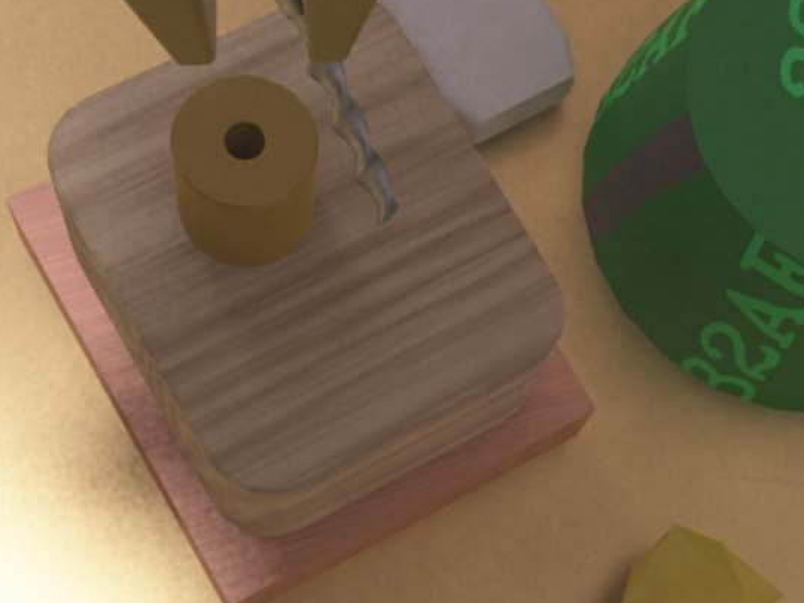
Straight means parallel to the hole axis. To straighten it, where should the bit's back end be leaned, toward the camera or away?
It should be leaned toward the camera.

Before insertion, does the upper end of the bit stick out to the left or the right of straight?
left

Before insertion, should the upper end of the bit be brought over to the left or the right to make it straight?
right

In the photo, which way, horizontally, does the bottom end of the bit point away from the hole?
Right

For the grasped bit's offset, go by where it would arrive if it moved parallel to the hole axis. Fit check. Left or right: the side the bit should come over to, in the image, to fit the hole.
Left

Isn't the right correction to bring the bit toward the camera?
No

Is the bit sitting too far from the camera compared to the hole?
No
